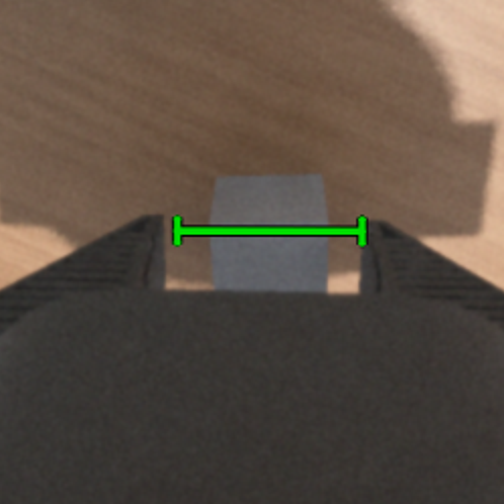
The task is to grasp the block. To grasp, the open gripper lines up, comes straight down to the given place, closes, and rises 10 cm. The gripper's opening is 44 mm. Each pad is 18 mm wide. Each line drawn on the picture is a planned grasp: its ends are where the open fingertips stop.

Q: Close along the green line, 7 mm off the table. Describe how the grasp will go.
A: It's held firmly, and lifts cleanly.
